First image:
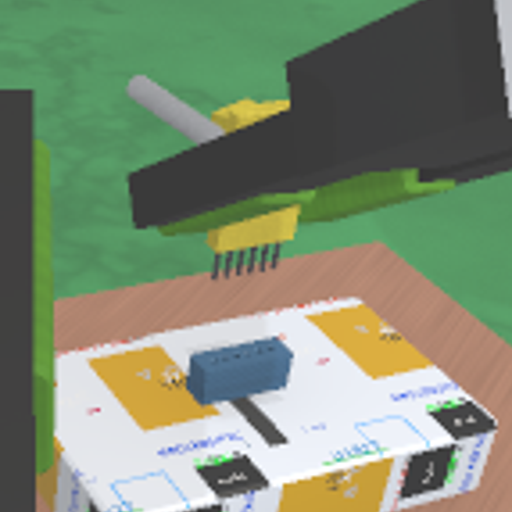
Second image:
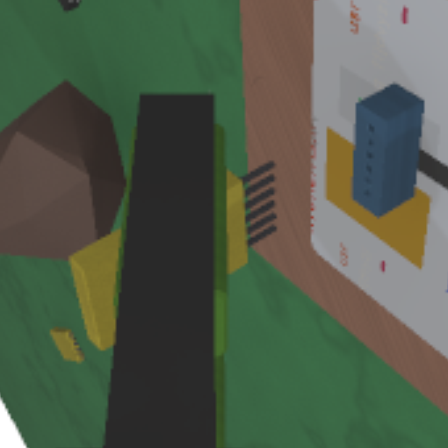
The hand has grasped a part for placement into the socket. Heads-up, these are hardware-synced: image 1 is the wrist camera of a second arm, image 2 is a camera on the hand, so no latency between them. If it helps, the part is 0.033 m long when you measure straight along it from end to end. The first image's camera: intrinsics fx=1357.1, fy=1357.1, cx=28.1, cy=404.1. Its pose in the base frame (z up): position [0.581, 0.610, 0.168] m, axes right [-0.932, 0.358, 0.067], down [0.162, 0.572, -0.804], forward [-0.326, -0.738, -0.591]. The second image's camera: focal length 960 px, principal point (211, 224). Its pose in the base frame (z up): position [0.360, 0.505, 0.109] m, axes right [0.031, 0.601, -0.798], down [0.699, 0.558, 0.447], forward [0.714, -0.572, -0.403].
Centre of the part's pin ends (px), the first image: (243, 274)
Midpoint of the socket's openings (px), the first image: (242, 354)
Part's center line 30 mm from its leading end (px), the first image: (271, 123)
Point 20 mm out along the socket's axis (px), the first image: (260, 262)
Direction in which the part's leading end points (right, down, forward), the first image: [-0.06, 0.80, 0.60]
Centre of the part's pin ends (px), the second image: (274, 196)
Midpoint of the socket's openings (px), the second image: (368, 162)
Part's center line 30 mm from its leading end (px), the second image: (105, 294)
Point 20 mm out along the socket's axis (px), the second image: (266, 220)
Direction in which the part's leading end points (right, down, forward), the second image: [0.79, -0.46, 0.40]
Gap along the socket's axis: 15.6 mm
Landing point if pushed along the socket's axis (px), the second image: (351, 152)
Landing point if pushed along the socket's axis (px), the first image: (230, 344)

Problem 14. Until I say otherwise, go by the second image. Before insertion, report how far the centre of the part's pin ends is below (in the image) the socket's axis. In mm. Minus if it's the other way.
-2.5

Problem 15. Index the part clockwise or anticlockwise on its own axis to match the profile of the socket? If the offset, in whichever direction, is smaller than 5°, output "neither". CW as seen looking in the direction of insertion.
neither

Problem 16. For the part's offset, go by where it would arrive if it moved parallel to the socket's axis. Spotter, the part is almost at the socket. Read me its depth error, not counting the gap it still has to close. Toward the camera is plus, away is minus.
-2.7 mm
